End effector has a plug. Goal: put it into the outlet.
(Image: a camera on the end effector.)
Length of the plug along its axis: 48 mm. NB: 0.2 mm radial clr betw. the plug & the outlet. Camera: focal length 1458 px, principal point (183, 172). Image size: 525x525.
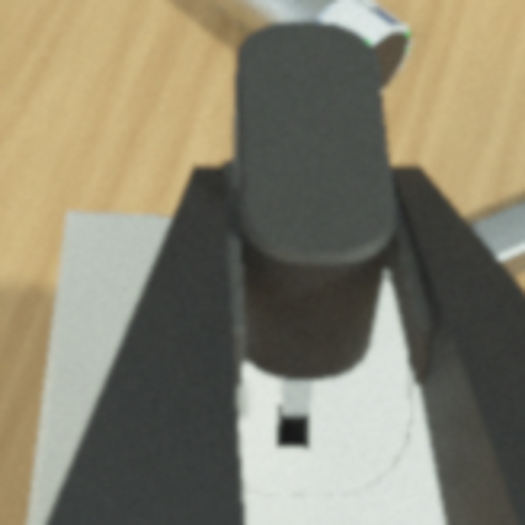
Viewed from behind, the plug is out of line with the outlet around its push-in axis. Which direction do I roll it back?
Clockwise

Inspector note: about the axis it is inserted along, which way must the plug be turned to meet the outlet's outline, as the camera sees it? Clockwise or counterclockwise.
clockwise

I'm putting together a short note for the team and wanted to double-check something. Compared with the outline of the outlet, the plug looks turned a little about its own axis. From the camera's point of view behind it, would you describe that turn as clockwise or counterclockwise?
Counterclockwise

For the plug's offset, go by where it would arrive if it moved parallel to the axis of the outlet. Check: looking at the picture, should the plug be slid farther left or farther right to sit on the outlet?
Farther right

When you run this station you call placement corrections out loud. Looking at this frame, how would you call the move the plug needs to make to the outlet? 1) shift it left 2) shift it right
2
